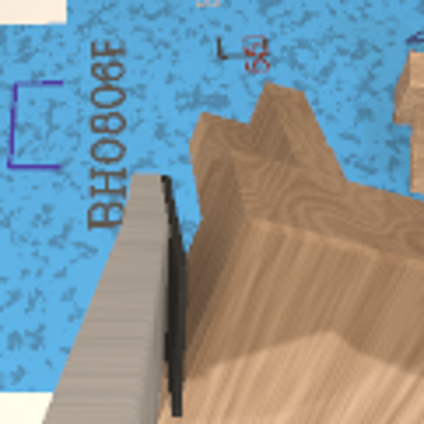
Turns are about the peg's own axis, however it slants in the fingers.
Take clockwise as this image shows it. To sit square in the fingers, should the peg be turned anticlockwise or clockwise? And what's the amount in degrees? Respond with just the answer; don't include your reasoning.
16° anticlockwise
